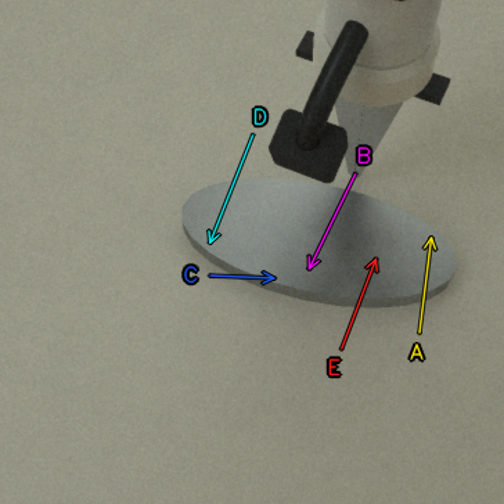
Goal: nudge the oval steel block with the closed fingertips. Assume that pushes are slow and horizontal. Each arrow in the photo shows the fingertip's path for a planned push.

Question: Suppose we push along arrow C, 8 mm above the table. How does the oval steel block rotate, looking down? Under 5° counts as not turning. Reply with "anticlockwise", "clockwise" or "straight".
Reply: straight
